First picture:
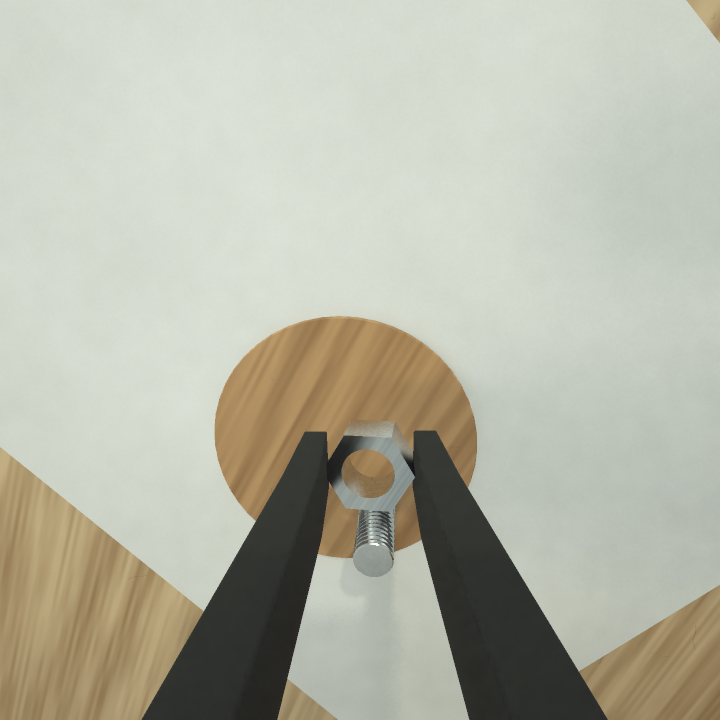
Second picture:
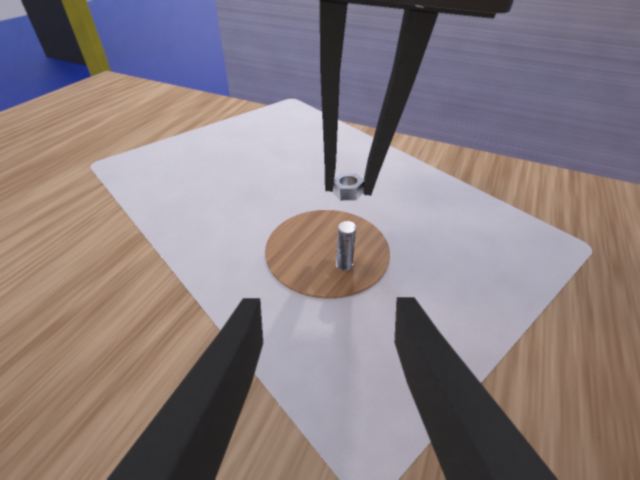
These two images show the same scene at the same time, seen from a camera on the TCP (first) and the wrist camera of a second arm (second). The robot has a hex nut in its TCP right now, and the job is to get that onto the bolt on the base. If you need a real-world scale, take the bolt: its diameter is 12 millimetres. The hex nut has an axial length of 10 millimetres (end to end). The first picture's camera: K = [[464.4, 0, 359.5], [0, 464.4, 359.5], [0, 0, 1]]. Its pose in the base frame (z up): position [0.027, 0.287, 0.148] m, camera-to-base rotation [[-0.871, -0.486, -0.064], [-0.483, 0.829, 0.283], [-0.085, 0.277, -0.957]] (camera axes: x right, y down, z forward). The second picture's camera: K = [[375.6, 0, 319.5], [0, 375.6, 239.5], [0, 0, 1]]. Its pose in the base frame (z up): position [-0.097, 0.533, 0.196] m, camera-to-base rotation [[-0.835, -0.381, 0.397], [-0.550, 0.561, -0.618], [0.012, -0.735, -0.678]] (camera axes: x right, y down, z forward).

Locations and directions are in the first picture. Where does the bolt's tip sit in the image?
(373, 561)

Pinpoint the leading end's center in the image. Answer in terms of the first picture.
(373, 455)

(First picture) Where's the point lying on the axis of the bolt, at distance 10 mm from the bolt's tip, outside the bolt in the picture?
(370, 587)

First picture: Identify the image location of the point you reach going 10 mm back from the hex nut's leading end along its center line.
(368, 473)

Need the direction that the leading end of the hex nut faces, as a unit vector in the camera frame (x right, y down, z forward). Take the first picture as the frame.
[0.16, -0.25, 0.96]

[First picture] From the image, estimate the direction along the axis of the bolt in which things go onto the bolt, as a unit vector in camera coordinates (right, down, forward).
[0.08, -0.28, 0.96]

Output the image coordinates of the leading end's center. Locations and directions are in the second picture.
(348, 193)

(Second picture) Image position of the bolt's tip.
(347, 226)

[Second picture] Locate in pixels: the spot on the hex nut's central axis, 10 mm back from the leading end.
(348, 180)

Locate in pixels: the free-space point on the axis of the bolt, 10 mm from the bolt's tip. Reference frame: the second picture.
(348, 214)

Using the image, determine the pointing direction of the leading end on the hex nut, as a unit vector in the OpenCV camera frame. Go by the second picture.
[0.06, 0.76, 0.65]

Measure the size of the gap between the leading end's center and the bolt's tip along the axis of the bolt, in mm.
2

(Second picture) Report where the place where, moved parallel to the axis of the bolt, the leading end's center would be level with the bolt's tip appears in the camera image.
(348, 195)

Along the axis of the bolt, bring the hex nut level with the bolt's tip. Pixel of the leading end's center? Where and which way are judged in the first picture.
(373, 451)

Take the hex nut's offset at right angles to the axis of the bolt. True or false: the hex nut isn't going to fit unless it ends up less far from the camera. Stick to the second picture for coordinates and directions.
True

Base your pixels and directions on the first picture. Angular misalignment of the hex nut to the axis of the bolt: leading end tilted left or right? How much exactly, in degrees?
4 degrees right

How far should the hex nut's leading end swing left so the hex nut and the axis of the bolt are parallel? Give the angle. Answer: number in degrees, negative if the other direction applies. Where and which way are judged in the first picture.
4
